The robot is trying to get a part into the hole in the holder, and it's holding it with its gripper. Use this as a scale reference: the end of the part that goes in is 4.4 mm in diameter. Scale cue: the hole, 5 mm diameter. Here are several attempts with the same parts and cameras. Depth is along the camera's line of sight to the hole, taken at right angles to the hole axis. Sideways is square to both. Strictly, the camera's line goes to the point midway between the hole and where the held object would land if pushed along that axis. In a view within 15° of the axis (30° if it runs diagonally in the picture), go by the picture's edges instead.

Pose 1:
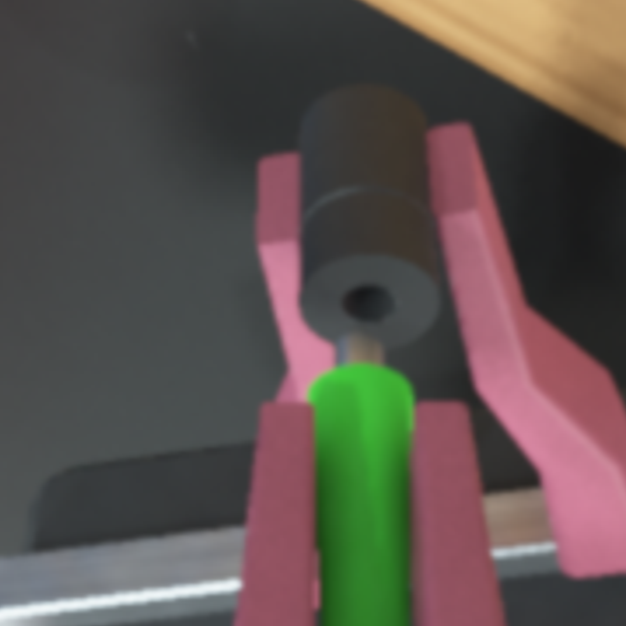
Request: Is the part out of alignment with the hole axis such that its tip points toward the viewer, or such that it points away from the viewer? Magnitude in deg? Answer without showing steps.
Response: toward, 2.5 deg

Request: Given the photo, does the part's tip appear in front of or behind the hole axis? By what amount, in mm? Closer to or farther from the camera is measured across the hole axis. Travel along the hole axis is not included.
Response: behind, 0.5 mm

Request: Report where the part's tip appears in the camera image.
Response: [357, 332]

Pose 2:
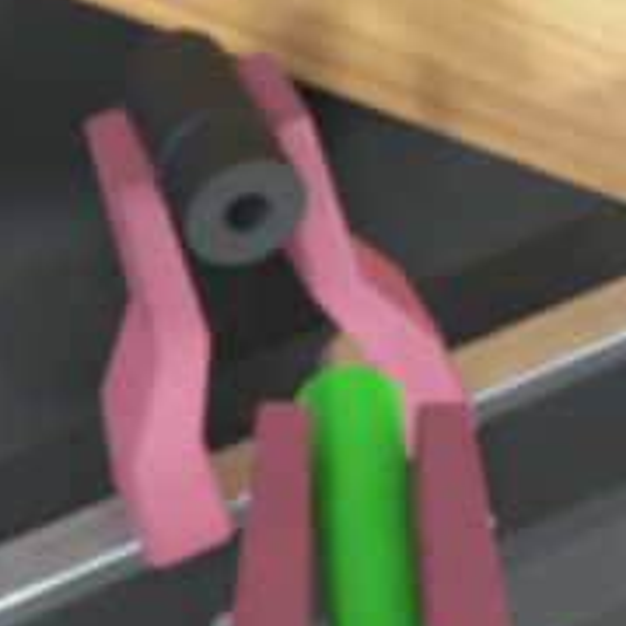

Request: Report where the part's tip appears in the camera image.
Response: [341, 341]

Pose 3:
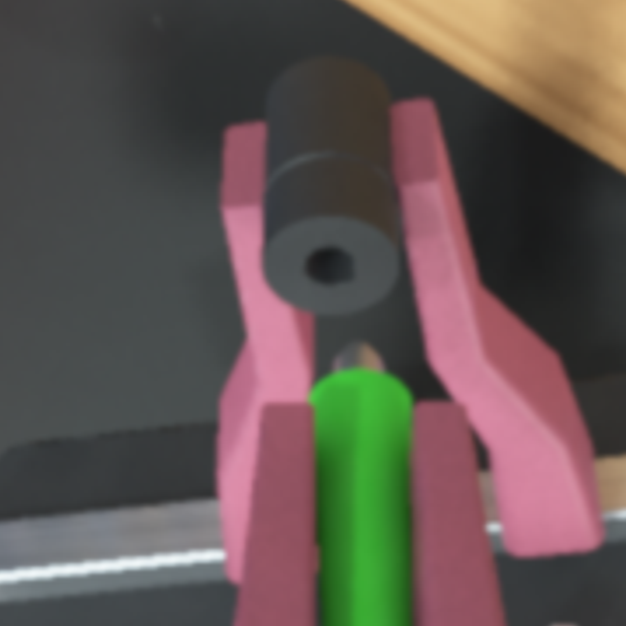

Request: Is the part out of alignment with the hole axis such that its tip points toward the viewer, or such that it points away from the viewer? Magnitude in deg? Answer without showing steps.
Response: away, 4.3 deg

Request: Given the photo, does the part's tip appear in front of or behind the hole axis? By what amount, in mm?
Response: behind, 2.8 mm

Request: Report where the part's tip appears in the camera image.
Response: [357, 349]

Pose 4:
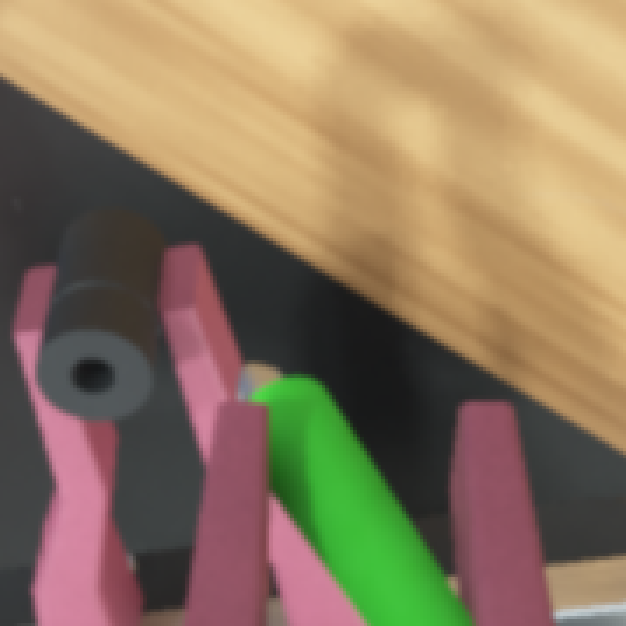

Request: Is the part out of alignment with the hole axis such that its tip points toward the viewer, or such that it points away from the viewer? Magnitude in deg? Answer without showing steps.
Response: away, 5.4 deg

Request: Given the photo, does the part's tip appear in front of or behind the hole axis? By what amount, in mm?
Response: in front, 20.9 mm

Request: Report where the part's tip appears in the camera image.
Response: [250, 373]

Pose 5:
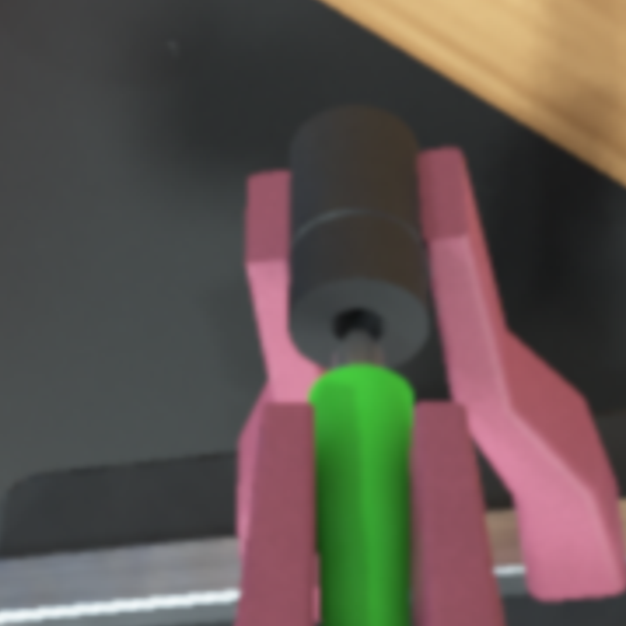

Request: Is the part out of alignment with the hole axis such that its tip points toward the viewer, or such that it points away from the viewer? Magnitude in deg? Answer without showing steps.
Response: 0.0 deg

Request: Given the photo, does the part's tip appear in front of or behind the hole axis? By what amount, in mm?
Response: 0.0 mm

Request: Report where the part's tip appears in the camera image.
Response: [358, 337]

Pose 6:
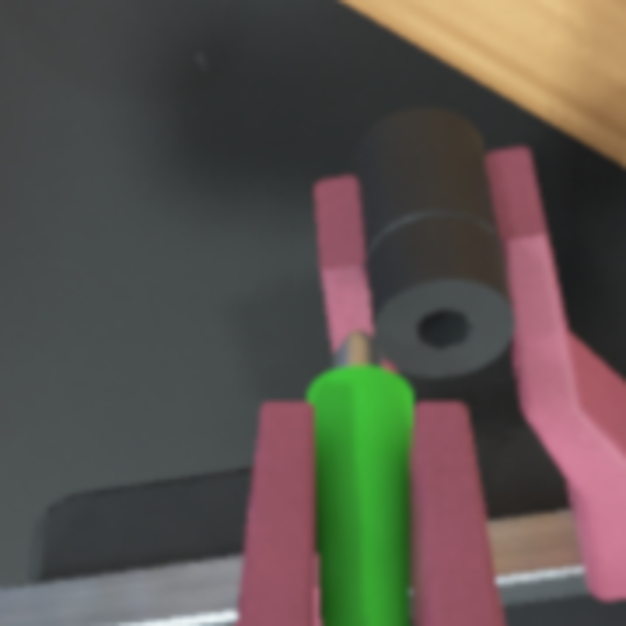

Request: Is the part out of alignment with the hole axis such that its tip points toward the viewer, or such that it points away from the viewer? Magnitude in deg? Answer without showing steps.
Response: toward, 0.3 deg

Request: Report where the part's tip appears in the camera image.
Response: [358, 337]

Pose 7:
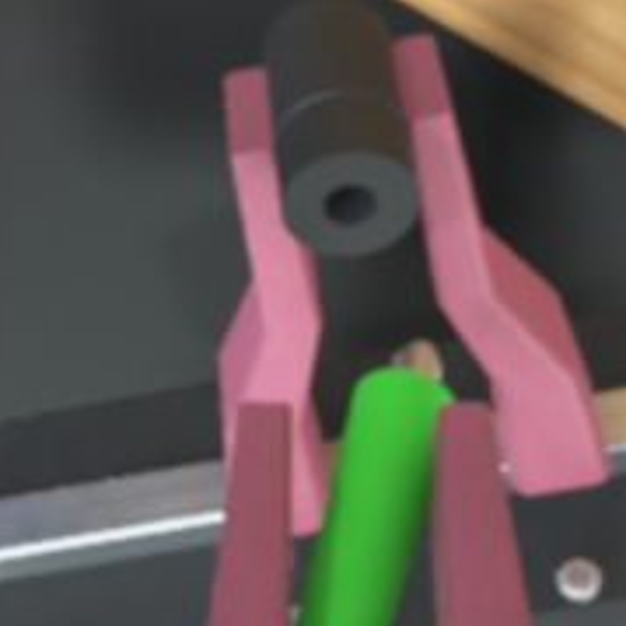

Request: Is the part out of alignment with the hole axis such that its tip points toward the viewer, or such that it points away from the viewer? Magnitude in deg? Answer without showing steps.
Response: away, 6.0 deg

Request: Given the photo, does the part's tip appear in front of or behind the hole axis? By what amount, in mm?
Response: behind, 8.2 mm

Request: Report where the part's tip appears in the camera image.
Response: [422, 349]

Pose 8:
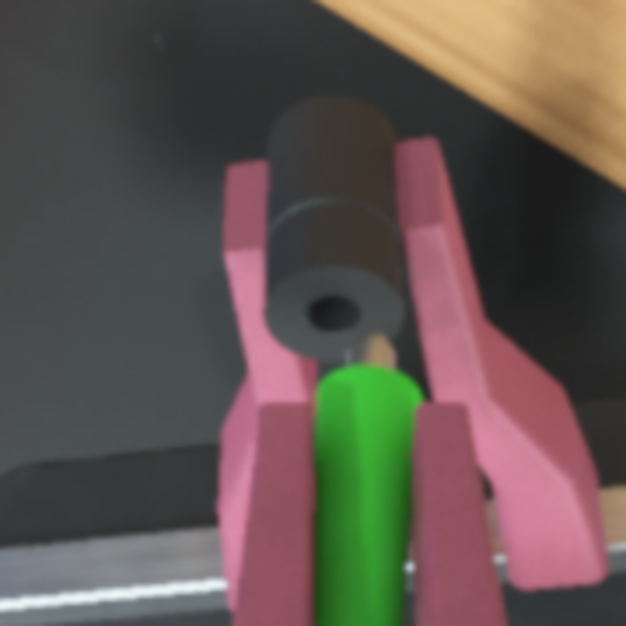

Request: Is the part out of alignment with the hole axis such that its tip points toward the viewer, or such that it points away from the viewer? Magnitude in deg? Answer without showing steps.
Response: toward, 0.3 deg

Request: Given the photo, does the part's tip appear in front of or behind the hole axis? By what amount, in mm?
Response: in front, 0.1 mm

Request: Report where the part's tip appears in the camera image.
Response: [371, 337]
